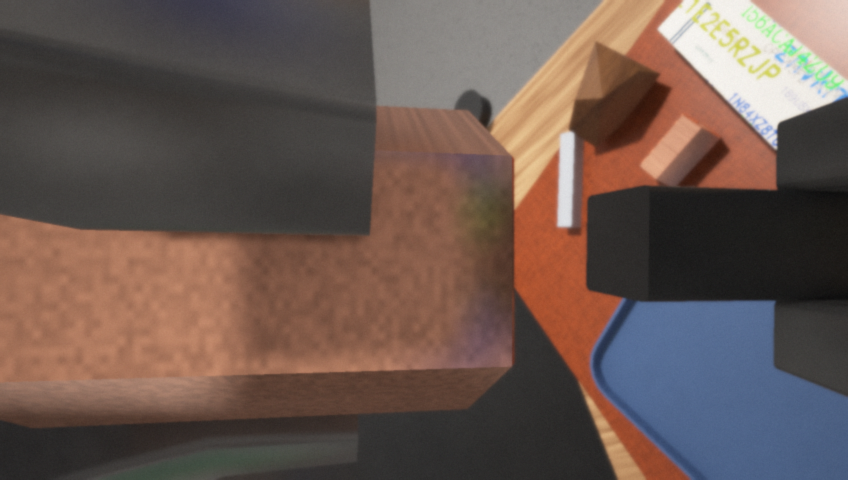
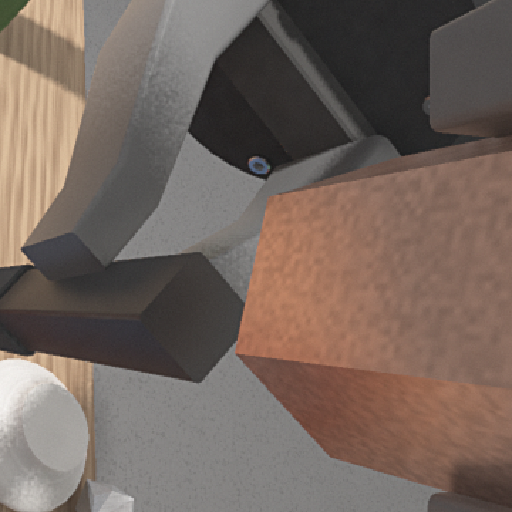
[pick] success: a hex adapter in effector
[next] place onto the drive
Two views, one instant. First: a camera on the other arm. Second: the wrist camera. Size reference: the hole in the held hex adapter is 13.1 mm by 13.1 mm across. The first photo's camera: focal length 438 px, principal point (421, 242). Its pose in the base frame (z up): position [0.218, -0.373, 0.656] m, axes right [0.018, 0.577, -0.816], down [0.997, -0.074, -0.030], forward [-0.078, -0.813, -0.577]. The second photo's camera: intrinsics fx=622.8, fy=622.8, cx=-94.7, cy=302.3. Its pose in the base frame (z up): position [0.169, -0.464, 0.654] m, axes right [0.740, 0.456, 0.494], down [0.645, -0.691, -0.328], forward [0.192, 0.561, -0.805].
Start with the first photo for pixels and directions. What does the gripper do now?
Turn the hex adapter 28° counterclockwise, as seen from its tail end. Move the hex adapter 2 mm up in the image and 4 mm away from the camera. Then slide it straight on.
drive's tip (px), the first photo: (614, 243)
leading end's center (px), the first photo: (470, 258)
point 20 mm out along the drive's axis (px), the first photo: (451, 241)
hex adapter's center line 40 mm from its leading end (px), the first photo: (48, 256)
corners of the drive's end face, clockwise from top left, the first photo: (587, 195), (649, 183), (648, 303), (585, 290)
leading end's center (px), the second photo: (359, 306)
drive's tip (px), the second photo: (198, 317)
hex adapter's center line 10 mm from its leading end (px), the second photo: (465, 309)
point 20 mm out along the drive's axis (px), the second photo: (336, 323)
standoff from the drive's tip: 19 mm
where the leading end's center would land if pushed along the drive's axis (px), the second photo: (225, 305)
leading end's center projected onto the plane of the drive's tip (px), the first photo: (634, 259)
